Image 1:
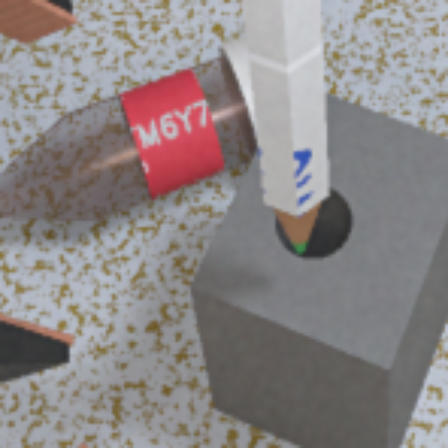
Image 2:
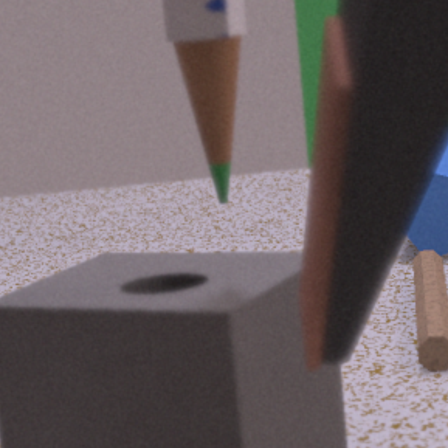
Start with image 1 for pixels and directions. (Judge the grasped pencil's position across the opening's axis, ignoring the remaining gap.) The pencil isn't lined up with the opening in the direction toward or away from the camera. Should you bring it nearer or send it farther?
Farther
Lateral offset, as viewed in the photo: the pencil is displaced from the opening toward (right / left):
Left
